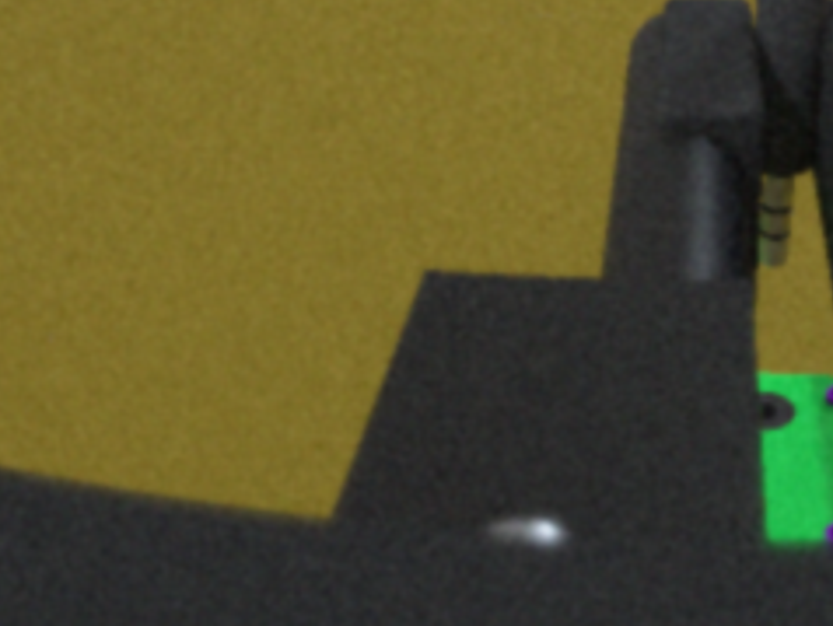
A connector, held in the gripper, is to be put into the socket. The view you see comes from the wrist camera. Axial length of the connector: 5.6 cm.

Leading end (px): [772, 262]
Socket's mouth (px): [762, 411]
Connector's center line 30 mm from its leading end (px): [789, 33]
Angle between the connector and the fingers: 85.5°
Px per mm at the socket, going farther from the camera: 4.5
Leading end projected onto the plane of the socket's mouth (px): [759, 455]
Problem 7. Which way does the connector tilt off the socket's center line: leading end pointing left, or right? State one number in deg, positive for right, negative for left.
-1.2
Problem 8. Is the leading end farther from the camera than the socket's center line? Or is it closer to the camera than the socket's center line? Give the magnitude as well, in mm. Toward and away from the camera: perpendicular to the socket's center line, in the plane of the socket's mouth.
Closer, 9.5 mm
